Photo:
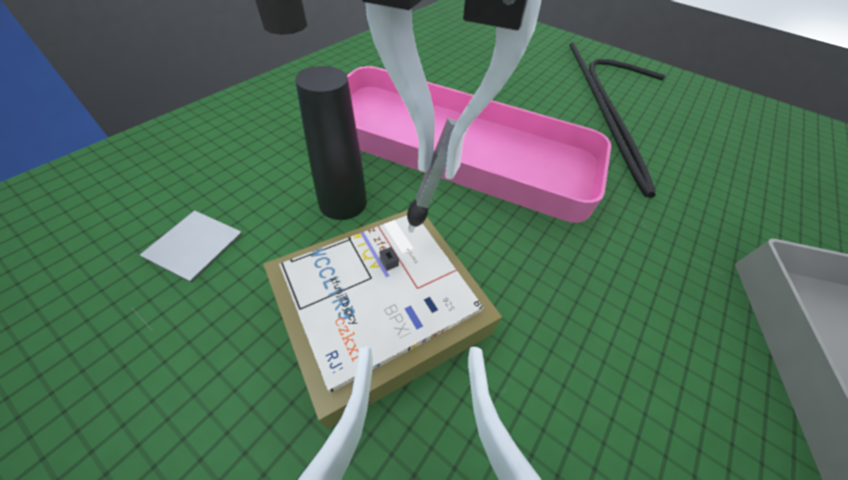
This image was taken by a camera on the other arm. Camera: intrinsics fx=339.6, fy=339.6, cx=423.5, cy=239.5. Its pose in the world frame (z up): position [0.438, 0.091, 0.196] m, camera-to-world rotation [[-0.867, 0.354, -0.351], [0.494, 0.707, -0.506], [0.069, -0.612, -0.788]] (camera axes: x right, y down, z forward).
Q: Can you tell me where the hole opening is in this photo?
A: (389, 255)
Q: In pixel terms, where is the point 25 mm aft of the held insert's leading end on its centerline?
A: (425, 194)
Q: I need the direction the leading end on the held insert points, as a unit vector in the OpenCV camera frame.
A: [-0.34, 0.75, 0.57]
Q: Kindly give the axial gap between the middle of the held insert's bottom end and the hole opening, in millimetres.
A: 11.6
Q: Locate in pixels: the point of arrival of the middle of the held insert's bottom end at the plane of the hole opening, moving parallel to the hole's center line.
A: (409, 243)
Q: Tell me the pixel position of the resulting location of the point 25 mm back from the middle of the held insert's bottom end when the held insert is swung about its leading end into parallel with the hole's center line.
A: (412, 199)
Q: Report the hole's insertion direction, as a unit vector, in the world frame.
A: [0.00, 0.00, -1.00]
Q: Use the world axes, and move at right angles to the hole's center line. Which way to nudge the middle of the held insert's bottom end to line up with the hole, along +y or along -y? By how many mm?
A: 2.4 mm +y
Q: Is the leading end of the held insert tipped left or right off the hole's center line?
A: left
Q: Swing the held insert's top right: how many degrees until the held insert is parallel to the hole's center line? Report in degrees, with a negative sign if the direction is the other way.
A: -16
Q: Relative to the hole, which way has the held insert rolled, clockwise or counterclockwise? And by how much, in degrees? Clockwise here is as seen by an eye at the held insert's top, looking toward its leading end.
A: Hard to tell from this view: probably between 55 deg clockwise and 18 deg clockwise. I'd look again from closer, or from another side.
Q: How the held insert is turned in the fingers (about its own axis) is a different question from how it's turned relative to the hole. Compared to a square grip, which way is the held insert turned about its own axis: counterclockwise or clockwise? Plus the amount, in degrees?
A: Unclear from this view: probably between 1 deg clockwise and 37 deg counterclockwise. I'd look again from closer, or from another side.
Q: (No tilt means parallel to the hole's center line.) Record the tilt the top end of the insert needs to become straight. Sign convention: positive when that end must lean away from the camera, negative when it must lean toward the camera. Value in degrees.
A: -14°
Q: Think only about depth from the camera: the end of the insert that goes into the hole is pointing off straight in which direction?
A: Toward the camera
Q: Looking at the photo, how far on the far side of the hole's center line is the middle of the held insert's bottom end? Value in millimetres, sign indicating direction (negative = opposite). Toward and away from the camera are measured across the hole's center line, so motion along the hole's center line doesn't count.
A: 8.9
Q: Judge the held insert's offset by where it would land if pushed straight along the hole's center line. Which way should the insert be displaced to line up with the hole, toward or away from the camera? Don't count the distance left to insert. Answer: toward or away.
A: toward
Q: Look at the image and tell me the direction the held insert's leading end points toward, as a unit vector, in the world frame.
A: [0.36, 0.07, -0.93]
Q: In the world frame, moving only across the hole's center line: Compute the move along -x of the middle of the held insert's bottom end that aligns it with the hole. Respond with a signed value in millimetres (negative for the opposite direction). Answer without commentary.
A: -14.5
